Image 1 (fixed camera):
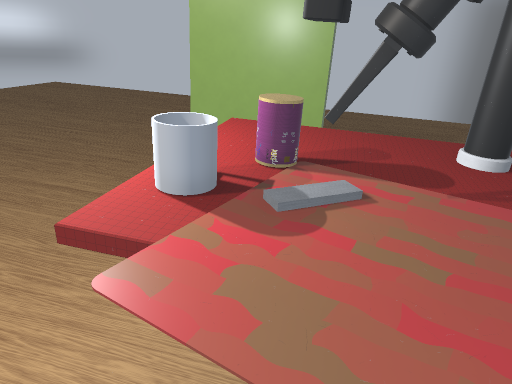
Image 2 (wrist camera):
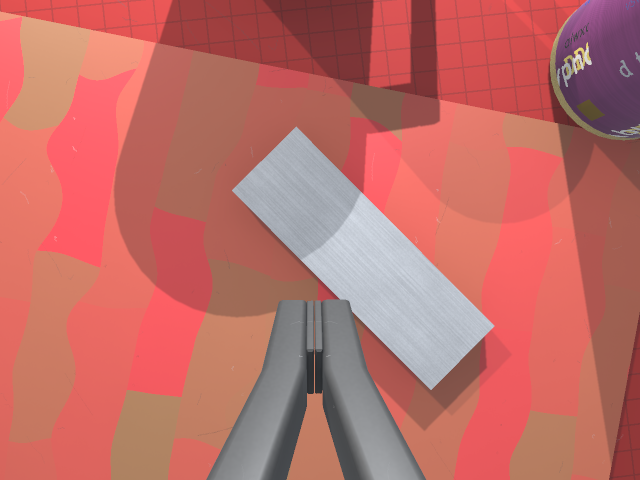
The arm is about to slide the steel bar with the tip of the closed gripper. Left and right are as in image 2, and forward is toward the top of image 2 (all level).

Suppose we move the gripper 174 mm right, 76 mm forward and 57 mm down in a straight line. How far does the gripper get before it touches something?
About 170 mm
